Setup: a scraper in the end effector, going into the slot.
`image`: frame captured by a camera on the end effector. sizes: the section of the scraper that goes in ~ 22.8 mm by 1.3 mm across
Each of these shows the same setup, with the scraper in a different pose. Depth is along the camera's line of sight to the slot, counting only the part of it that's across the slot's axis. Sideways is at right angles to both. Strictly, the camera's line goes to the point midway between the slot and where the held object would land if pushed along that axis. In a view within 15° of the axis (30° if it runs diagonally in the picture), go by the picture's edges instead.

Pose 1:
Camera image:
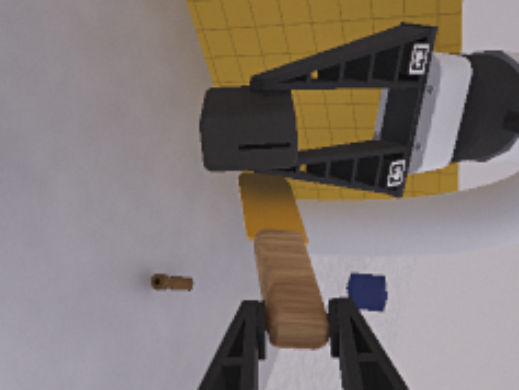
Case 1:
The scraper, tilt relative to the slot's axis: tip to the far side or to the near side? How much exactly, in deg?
0°

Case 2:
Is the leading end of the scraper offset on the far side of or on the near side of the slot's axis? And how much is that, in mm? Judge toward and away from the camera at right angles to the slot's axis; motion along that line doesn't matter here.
Far side, 5.1 mm

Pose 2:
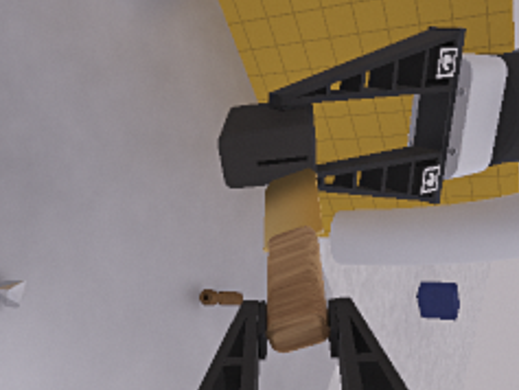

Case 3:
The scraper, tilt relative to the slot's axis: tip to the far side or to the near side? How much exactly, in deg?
Near side, 1°

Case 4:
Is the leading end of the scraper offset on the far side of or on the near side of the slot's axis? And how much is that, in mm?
Near side, 0.5 mm

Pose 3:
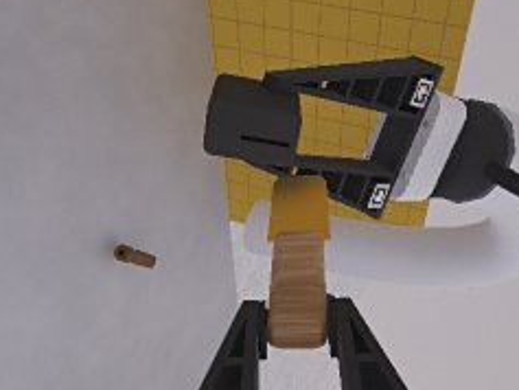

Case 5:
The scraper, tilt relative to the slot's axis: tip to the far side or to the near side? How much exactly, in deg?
0°

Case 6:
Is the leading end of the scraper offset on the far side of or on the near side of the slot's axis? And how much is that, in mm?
Far side, 6.4 mm

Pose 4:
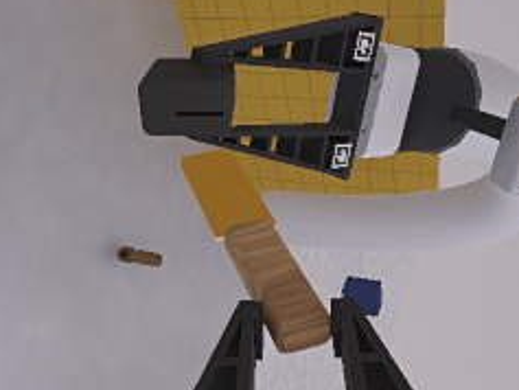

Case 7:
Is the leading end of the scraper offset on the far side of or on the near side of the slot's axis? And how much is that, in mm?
Near side, 2.6 mm

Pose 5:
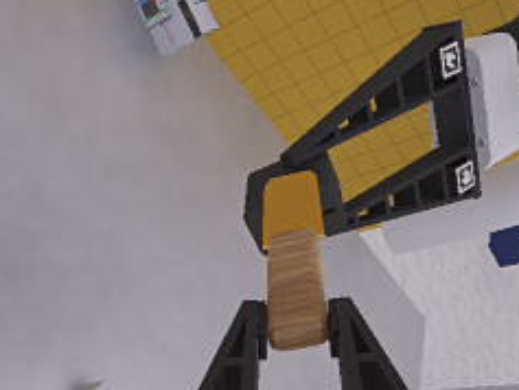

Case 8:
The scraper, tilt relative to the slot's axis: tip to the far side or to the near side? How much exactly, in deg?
0°

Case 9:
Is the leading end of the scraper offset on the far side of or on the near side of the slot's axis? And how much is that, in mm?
Near side, 23.1 mm

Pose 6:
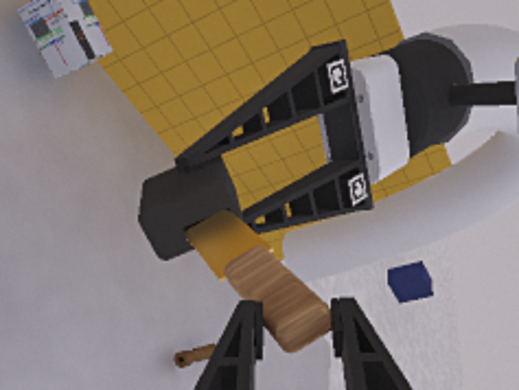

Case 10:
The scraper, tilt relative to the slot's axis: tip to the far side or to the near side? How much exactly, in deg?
Far side, 6°

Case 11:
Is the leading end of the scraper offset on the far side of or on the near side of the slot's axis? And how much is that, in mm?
Near side, 3.2 mm

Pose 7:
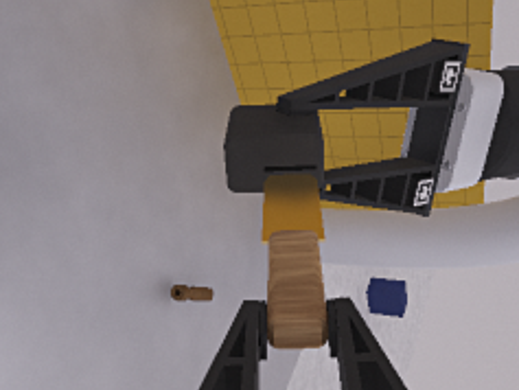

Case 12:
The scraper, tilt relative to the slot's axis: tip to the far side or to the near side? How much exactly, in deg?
0°

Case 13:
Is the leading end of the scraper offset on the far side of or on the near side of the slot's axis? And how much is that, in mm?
0.0 mm

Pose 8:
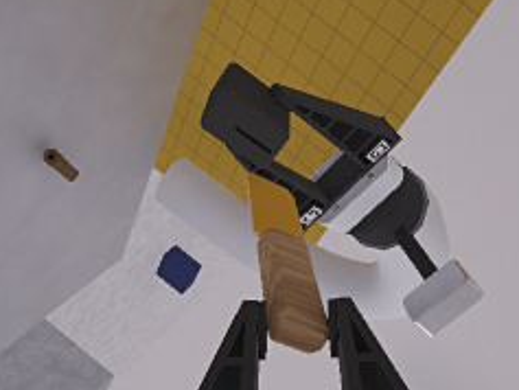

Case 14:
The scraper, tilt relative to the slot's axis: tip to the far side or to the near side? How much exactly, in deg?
Far side, 5°

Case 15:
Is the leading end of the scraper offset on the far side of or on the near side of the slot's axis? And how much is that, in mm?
Near side, 9.8 mm
